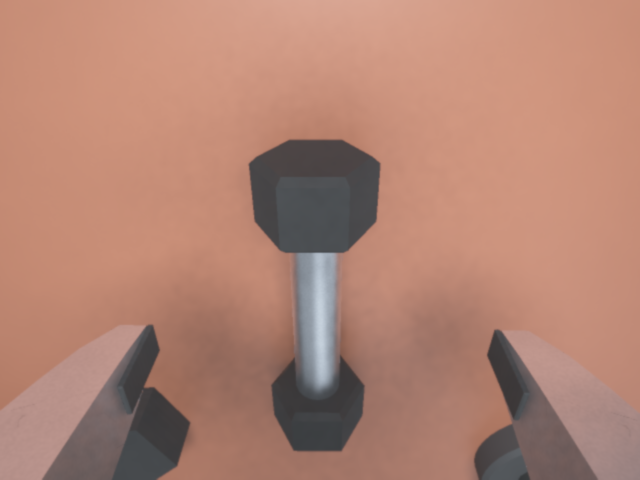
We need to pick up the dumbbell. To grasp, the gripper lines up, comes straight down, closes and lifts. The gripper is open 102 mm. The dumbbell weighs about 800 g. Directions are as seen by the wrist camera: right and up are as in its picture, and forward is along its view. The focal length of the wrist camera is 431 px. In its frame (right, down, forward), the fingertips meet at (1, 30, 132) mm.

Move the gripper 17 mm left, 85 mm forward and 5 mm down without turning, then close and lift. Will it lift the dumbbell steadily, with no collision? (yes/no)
yes

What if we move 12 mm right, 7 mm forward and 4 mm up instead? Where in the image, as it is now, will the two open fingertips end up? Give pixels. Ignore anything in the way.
(201, 319) and (518, 323)

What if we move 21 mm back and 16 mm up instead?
(126, 294) and (522, 300)
